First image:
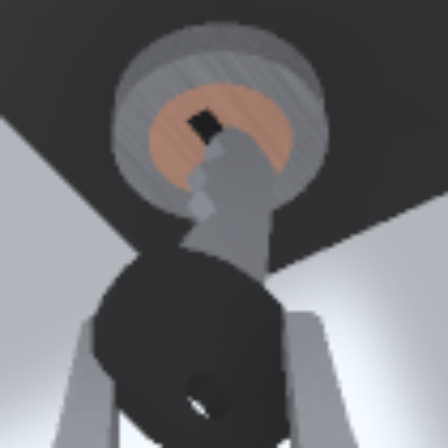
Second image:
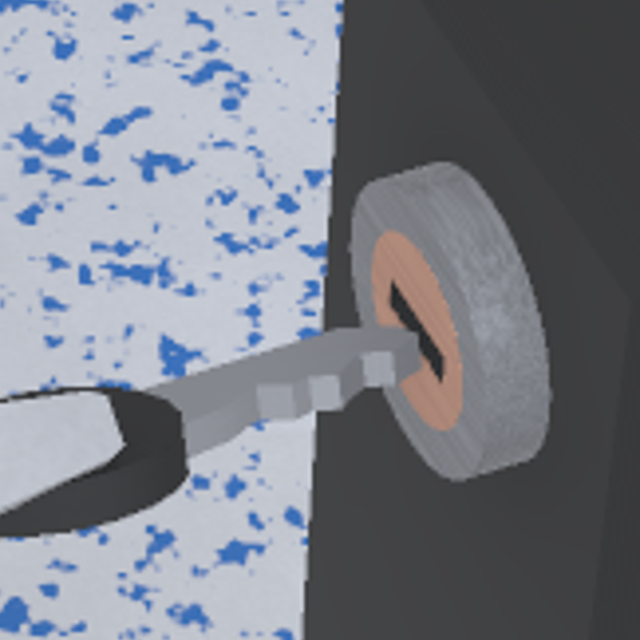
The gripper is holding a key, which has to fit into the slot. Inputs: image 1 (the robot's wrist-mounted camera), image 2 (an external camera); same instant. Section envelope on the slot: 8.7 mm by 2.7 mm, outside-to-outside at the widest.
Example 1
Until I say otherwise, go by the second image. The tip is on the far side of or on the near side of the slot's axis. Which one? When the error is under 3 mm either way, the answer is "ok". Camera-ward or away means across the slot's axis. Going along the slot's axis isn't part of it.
ok
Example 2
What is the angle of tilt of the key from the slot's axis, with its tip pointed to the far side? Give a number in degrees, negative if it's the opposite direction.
7
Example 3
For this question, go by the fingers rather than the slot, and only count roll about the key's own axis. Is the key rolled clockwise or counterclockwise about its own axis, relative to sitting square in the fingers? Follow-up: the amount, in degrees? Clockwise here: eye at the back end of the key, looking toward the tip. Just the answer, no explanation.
Clockwise, 31 deg
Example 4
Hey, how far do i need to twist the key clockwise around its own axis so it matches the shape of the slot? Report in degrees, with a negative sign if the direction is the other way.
27
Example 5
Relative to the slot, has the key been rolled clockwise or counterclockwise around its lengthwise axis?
Counterclockwise
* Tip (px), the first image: (234, 138)
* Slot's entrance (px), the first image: (220, 142)
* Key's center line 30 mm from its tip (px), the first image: (203, 365)
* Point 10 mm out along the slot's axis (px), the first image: (223, 209)
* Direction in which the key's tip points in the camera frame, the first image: [0.09, -0.66, 0.74]
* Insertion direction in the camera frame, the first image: [-0.03, -0.68, 0.73]
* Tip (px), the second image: (410, 347)
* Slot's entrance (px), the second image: (417, 330)
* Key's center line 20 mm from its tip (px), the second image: (161, 425)
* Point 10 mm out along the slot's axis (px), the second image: (287, 370)
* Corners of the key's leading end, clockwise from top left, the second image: (399, 326), (418, 334), (422, 368), (403, 359)
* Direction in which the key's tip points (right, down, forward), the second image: [0.86, -0.29, 0.41]
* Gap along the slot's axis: 0.3 mm
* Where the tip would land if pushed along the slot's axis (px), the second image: (415, 345)
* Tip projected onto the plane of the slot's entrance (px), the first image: (234, 136)
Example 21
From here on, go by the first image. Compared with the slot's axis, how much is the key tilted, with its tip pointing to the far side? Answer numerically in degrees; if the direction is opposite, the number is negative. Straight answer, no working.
2
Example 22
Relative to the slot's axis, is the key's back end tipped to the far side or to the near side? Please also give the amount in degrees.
Near side, 2 deg
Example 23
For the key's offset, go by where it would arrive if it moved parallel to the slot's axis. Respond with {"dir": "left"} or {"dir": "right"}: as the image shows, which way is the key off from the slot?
{"dir": "right"}
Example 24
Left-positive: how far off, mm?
-1.4 mm
